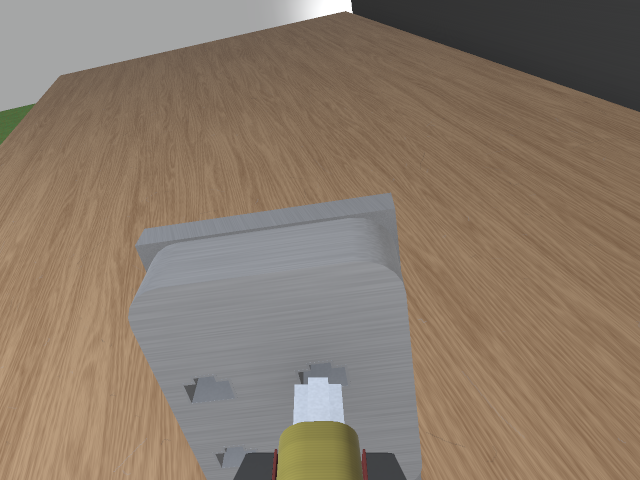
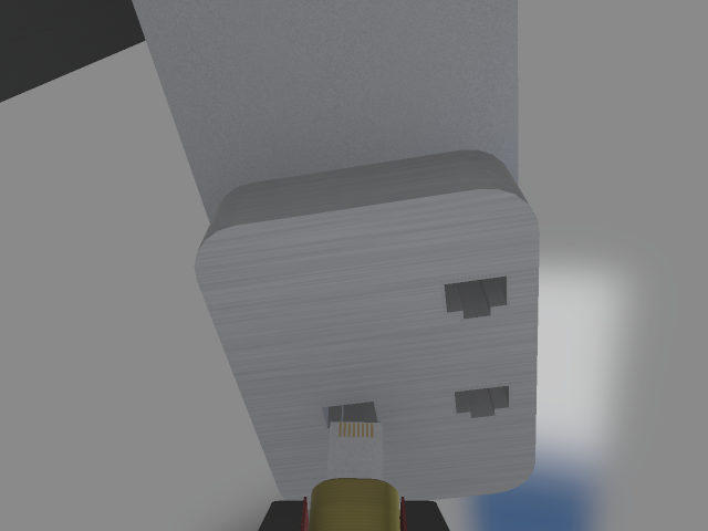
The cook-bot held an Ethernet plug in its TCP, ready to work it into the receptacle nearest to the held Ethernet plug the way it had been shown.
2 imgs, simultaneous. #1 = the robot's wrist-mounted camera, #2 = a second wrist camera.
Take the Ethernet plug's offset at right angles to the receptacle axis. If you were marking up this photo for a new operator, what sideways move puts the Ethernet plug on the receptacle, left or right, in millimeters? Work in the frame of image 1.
Right, 1.4 mm
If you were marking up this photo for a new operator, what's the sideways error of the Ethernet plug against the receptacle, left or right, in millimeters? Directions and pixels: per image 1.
Left, 1.4 mm
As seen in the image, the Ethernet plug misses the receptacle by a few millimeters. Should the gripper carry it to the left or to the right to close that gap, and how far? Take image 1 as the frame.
To the right, 1.4 mm
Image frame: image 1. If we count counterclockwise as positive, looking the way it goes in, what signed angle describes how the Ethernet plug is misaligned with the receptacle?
-9°
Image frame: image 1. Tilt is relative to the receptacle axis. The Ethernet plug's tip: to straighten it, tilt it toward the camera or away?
Toward, by 7°.
